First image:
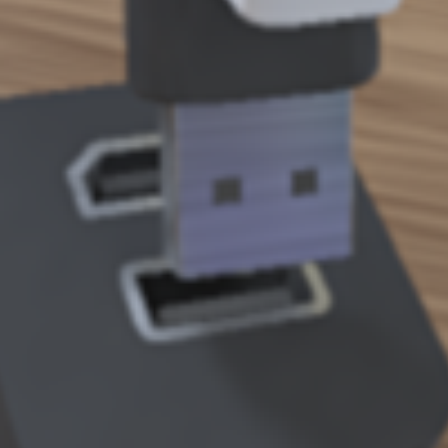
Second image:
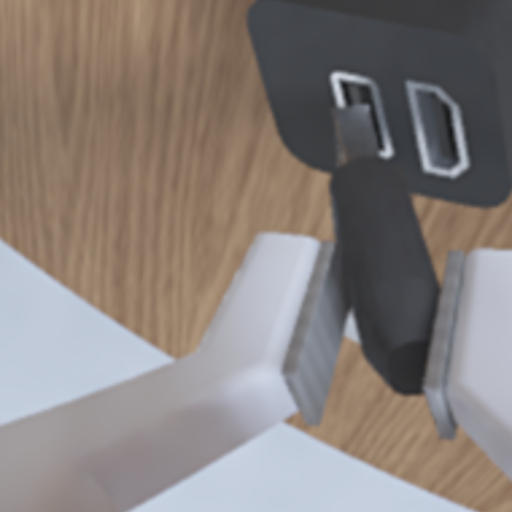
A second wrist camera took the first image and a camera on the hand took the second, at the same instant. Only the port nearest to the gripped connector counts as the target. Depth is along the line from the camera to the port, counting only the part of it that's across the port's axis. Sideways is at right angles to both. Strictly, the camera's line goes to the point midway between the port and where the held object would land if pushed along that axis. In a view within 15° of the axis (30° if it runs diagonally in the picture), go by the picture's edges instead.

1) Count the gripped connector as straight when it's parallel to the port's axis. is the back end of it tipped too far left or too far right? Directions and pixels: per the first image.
left
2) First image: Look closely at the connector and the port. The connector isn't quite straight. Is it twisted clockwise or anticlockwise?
clockwise
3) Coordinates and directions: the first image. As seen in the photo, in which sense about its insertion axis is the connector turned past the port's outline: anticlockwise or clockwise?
clockwise
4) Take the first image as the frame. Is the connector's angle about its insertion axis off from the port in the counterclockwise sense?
No.
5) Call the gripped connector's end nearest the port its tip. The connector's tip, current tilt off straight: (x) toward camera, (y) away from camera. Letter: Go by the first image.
x
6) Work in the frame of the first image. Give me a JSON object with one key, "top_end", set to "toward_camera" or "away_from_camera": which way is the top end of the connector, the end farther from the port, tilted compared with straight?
{"top_end": "away_from_camera"}
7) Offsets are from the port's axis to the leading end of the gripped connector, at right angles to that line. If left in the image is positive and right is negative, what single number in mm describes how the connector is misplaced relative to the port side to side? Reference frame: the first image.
-1 mm
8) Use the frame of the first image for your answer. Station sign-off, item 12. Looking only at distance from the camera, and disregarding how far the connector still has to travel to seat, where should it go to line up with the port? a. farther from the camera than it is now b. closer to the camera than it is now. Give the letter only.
b
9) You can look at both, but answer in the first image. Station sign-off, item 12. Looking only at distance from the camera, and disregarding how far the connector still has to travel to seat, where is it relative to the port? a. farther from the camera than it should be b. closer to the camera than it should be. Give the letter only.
a
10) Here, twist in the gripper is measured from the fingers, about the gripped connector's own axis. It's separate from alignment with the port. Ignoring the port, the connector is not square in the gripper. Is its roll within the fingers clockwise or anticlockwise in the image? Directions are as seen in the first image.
Clockwise
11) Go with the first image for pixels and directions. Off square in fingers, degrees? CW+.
+8°
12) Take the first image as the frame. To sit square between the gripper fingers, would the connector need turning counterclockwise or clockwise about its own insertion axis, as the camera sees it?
Counterclockwise
